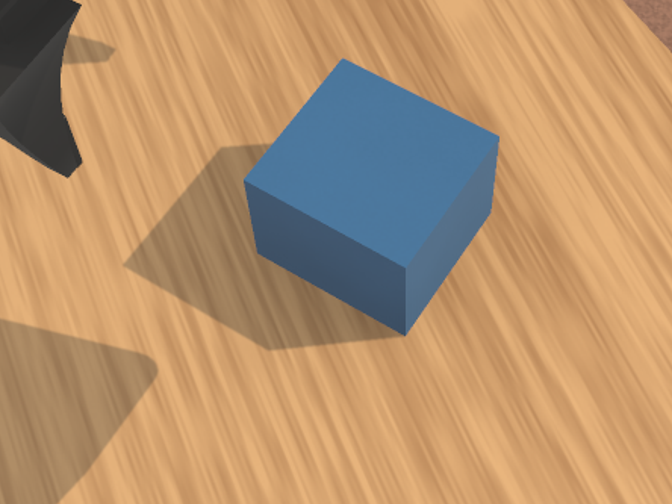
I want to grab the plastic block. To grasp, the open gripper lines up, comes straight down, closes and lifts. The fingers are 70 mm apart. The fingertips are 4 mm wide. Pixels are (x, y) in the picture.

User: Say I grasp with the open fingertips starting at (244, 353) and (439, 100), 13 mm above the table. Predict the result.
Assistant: It's held firmly, and lifts cleanly.
